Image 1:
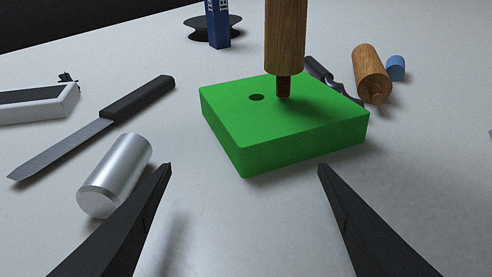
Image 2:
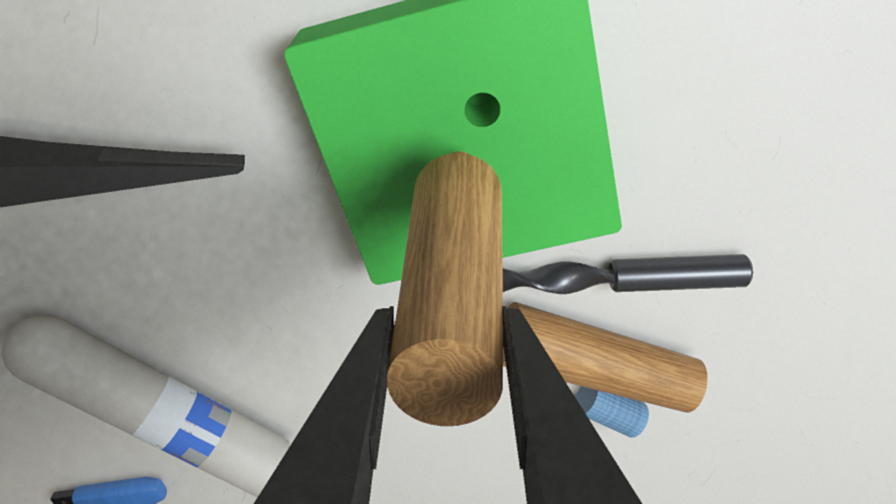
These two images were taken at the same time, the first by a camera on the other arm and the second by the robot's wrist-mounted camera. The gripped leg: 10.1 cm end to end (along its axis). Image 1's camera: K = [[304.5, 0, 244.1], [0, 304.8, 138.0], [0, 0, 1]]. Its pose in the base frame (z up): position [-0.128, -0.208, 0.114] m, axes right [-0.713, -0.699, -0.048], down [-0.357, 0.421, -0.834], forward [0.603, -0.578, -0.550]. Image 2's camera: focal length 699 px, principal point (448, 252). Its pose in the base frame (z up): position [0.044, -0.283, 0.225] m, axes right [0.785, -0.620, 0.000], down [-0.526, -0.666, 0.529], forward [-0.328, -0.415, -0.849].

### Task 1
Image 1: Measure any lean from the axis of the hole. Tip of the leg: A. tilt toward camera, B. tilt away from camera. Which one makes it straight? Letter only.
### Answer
A

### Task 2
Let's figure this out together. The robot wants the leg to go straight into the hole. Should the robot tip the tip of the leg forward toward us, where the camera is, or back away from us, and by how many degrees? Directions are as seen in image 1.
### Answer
Forward toward us, 2 degrees.

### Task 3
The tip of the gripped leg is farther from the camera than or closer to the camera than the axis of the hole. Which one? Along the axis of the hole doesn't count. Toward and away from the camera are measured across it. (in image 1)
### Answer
Closer

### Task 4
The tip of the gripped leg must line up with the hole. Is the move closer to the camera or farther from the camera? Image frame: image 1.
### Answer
Farther

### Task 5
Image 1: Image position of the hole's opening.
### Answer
(256, 97)

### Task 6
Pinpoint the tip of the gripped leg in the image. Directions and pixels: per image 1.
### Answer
(282, 95)

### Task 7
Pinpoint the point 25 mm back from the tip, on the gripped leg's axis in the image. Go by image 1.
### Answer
(284, 59)

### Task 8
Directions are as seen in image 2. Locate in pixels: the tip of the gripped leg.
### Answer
(459, 164)

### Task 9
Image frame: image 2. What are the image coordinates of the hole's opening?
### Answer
(482, 110)

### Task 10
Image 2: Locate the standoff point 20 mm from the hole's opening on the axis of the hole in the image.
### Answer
(485, 135)

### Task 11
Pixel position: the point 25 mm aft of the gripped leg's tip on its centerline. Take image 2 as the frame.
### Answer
(457, 201)

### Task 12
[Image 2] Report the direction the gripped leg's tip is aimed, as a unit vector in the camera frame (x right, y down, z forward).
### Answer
[0.04, -0.53, 0.85]

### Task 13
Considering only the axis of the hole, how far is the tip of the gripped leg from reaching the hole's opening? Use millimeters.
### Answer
2.9 mm

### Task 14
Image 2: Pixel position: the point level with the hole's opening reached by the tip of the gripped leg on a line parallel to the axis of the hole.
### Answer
(459, 161)

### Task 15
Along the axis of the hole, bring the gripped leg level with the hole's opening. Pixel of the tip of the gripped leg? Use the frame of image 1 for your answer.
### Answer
(282, 99)
